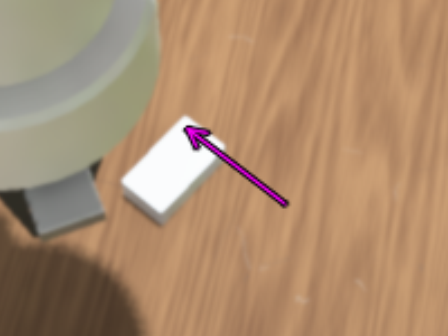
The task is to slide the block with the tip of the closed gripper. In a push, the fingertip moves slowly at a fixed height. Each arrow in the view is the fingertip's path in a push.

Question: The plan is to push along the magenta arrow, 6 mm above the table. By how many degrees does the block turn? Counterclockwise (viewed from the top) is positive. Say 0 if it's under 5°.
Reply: 56
